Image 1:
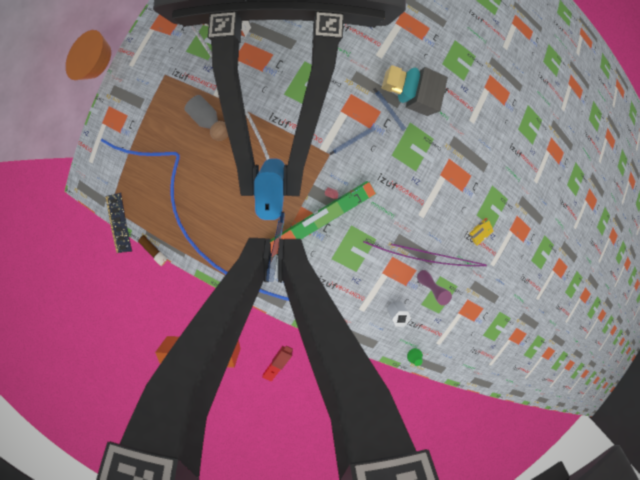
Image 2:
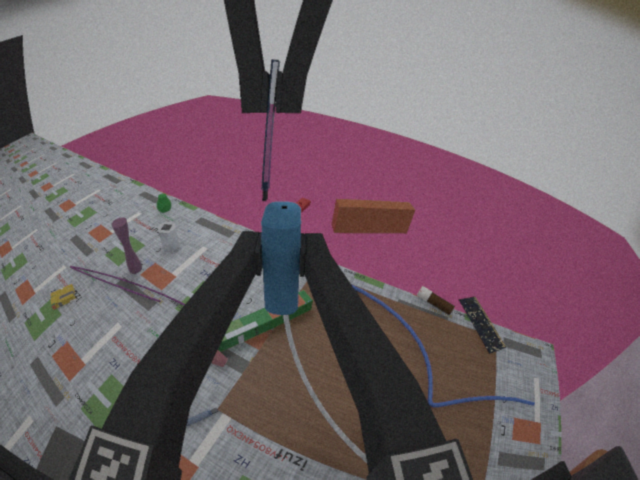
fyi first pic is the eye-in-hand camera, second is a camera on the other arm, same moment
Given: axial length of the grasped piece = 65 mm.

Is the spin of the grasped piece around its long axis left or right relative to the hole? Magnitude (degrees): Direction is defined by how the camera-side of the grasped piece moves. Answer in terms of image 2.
Unclear from this view: somewhere between 33° left and 7° right. A closer look or another angle would help.
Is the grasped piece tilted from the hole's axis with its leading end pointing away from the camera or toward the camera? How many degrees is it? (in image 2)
1° toward
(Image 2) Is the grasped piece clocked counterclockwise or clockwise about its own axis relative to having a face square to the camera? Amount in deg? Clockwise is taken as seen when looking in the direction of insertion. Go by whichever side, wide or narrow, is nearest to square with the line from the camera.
Unclear from this view: somewhere between 42° clockwise and 17° counterclockwise. I'd look again from closer, or from another side.
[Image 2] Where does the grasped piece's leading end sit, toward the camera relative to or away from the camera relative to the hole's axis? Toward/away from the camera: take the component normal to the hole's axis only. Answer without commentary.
Away
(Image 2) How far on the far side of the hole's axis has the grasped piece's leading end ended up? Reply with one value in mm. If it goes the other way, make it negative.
5
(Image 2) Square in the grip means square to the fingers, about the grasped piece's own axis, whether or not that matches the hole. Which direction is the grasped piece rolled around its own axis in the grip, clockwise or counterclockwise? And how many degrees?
Hard to tell from this view: probably between 33° clockwise and 7° counterclockwise. I'd look again from closer, or from another side.
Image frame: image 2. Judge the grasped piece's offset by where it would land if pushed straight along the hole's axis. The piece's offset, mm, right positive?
-9 mm
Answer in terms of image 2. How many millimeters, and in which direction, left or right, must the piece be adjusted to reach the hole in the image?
9 mm, right
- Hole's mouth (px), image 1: (267, 206)
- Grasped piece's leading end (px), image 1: (282, 214)
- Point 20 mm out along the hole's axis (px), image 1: (264, 219)
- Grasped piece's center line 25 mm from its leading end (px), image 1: (278, 232)
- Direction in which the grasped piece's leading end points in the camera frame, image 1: [-0.04, -0.45, 0.89]
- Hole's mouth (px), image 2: (284, 207)
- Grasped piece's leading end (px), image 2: (265, 200)
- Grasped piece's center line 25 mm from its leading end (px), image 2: (267, 148)
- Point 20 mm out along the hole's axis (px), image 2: (285, 165)
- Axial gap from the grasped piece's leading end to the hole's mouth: 2 mm
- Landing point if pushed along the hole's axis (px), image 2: (265, 203)
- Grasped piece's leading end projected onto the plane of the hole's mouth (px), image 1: (282, 213)
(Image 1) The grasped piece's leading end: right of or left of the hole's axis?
Right
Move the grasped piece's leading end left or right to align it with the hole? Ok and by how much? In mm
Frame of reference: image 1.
10 mm left
